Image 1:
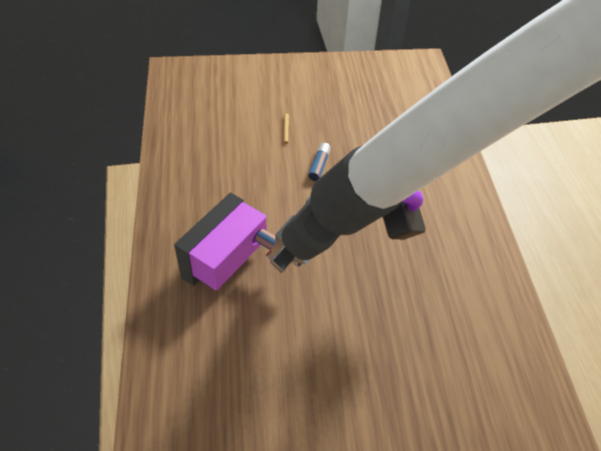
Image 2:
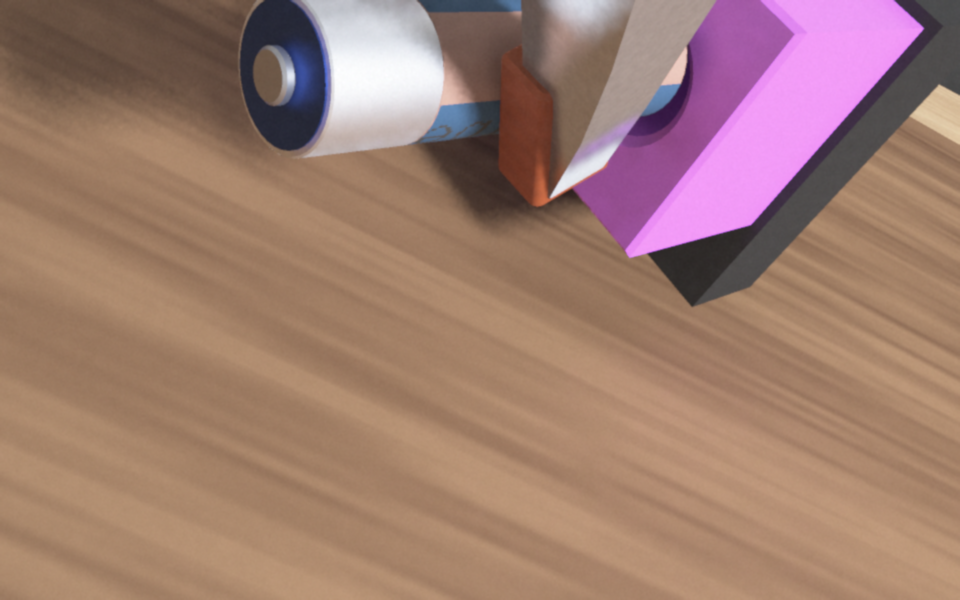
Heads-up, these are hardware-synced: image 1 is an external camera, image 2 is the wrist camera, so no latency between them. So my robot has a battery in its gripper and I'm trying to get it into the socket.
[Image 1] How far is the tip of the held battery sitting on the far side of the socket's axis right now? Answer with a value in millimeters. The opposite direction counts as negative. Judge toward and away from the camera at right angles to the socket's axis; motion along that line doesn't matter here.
-2.6
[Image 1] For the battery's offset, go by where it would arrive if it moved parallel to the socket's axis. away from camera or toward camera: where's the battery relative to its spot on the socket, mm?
toward camera, 2.6 mm
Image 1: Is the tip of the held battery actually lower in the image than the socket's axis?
no
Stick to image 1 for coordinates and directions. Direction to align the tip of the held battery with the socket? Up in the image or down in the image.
down
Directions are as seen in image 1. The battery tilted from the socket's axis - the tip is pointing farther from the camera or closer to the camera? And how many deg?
0.0 deg
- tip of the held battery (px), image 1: [259, 235]
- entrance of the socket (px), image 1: [257, 237]
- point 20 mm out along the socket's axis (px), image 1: [274, 246]
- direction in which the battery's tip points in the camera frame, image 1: [-0.81, -0.47, 0.35]
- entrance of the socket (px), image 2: [630, 73]
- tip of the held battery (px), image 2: [637, 55]
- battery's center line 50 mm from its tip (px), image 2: [280, 75]
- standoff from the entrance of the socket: 2.0 mm
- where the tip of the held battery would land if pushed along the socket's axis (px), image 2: [648, 54]
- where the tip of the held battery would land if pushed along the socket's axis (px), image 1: [258, 234]
